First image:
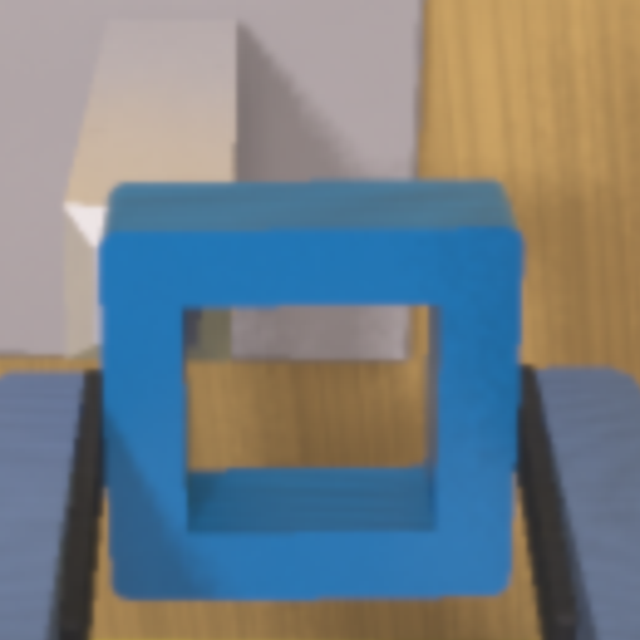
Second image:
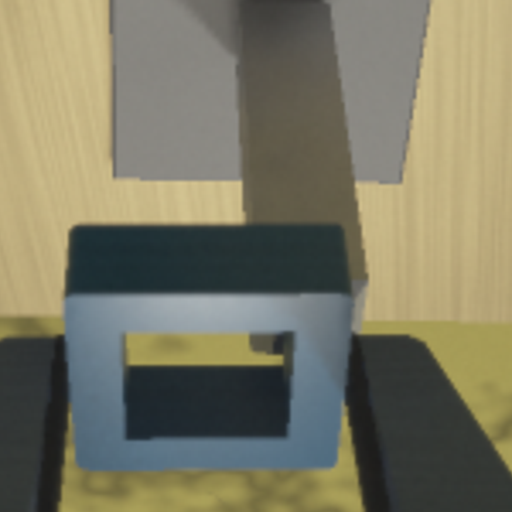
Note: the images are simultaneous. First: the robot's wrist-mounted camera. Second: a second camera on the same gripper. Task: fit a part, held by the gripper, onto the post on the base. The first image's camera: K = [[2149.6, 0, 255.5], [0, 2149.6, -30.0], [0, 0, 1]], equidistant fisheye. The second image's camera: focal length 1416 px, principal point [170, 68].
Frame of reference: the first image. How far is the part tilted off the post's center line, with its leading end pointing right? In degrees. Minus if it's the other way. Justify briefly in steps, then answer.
Leading end at [307, 362]
10 mm back along its center line: [312, 434]
If it were straight, that would be at [312, 434]
The difference has a component of 0.0 px right
At about 17.51 px/mm, that's 0.0 / 17.51 = 0.0 mm
Its rear end leans asin(0.0 / 10) = 0° that way
So: 0
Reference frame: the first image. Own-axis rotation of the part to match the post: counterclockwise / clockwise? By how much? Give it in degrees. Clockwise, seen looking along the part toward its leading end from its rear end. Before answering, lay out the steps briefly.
Across its leading end, its midline runs from [112, 363] to [501, 359]
Matched to the post, that would run from [112, 359] to [501, 363]
So it's rolled about 1° counterclockwise
So: clockwise, 1°
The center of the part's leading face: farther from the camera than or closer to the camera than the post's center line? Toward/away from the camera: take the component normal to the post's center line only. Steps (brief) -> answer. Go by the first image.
The first image: leading end at [307, 362], post at [147, 297]
The second image: leading end at [205, 313], post at [309, 332]
Let g be the gap along the axis, d the offset away from the first image's camera, and s the offset to the right in the first image
s ≈ 9.9 mm
In the first image it looks 2.9 mm out along the axis: 0.39 g + 0.92 d - 0.09 s = 2.9
In the second image it looks -2.4 mm out along the axis: 0.76 g - 0.64 d - 0.09 s = -2.4
Solving: g = 1.1 mm, d = 3.7 mm
So: farther
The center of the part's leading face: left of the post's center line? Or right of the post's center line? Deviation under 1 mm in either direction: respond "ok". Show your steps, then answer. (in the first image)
Leading end at [307, 362], post at [147, 297]
Gap along the axis ≈ 1.1 mm
Pushed straight on, it lands at [307, 355]
Its miss has a component of 161.1 px right
Scale that way ≈ 16.26 px/mm
Offset = 161.1 / 16.26 = 9.9 mm
So: right
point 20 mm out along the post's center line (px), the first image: [130, 443]
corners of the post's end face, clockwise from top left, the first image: [93, 246], [201, 248], [200, 347], [94, 345]
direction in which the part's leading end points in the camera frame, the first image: [0.00, -0.24, 0.97]
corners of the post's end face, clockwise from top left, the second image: [277, 309], [347, 310], [341, 355], [272, 355]
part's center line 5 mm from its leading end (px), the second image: [206, 356]
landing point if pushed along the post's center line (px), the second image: [205, 304]
